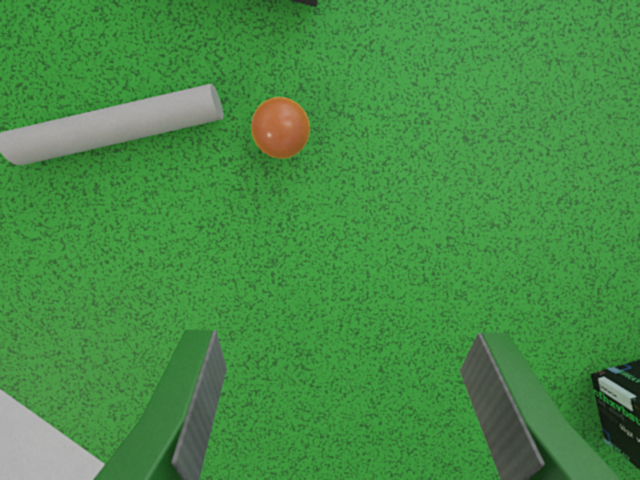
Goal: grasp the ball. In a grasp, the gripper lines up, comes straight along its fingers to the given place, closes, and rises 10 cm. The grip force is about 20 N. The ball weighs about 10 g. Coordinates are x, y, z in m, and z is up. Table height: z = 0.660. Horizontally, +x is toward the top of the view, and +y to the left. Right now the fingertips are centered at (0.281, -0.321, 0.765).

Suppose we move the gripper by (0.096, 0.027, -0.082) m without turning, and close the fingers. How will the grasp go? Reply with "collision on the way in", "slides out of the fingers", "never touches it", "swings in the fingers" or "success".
success

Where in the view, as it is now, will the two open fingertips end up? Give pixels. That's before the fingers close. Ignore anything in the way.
(208, 107) and (353, 110)

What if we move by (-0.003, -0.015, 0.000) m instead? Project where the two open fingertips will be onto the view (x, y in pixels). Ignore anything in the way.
(272, 360) and (515, 362)

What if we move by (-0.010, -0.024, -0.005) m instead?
(299, 372) and (529, 374)

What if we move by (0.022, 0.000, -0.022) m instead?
(236, 266) and (443, 269)

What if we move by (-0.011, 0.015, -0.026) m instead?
(203, 346) and (398, 348)

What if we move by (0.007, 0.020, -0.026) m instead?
(189, 303) and (387, 305)

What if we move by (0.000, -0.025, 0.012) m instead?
(301, 369) and (576, 371)

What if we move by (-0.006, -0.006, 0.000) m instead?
(241, 368) and (484, 370)
